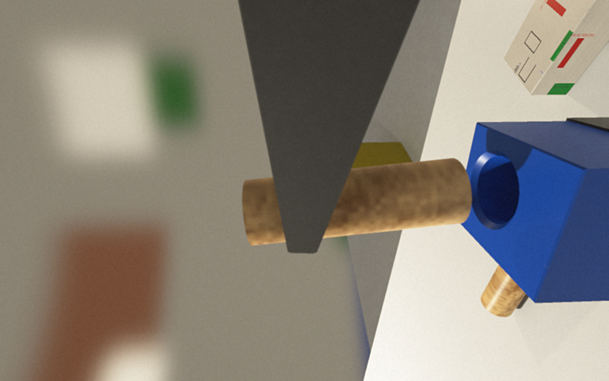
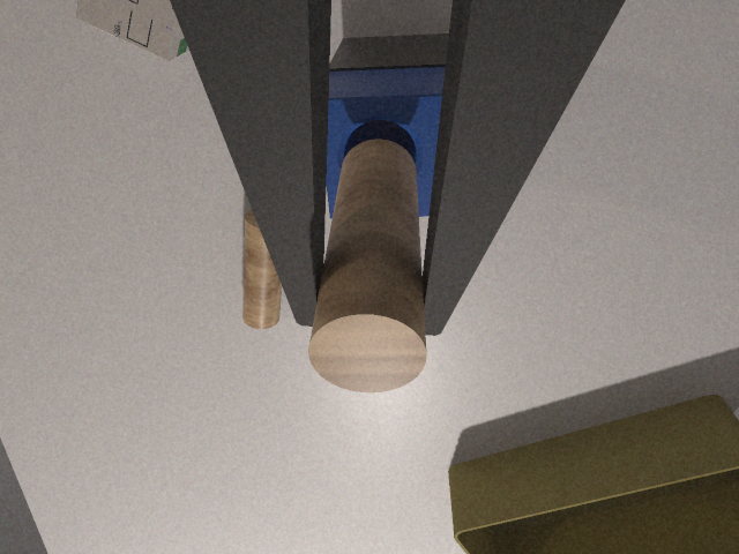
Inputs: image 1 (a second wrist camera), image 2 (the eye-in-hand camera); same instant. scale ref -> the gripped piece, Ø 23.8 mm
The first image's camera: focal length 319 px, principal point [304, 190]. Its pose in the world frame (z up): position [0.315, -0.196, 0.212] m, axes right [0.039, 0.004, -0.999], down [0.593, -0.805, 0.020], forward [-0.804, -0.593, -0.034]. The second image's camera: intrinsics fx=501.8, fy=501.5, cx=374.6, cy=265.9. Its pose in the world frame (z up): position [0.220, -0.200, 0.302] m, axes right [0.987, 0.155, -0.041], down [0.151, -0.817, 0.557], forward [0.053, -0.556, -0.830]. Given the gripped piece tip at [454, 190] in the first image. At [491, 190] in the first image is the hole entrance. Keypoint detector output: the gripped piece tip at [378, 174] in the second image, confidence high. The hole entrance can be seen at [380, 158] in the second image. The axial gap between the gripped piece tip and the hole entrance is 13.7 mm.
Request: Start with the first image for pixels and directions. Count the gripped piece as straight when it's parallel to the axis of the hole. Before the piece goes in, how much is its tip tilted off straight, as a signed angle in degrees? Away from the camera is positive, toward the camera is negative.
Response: -2°

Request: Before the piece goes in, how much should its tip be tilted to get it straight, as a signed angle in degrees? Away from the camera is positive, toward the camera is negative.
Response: +2°

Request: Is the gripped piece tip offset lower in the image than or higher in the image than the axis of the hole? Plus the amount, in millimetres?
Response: 0.0 mm

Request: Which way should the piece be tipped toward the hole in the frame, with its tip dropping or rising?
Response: dropping

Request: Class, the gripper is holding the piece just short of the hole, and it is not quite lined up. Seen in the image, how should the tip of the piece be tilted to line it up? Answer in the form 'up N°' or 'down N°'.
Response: down 5°
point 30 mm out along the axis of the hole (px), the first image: [409, 191]
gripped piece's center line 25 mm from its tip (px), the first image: [385, 198]
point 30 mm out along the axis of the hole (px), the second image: [376, 197]
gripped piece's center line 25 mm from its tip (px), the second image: [375, 218]
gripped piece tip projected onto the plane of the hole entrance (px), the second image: [380, 157]
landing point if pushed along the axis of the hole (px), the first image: [491, 190]

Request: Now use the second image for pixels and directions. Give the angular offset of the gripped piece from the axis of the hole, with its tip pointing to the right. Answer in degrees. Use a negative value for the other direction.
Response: -1

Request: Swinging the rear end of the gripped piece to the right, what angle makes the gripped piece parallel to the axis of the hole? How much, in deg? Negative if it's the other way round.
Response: -1
